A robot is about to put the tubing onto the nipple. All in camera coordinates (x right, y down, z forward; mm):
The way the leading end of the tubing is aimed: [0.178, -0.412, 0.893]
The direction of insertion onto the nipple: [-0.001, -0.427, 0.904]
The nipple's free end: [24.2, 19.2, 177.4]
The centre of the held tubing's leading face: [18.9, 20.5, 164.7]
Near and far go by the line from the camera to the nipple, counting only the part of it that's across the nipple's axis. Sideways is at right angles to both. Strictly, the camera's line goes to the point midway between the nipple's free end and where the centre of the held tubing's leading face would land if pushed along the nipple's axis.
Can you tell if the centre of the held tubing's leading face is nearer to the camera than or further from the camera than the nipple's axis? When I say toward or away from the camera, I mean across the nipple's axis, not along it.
Nearer
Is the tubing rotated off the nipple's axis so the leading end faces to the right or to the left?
Right
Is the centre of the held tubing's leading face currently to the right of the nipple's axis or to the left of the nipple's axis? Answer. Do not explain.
Left
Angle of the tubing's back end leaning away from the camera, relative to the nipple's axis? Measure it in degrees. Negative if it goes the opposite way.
-3
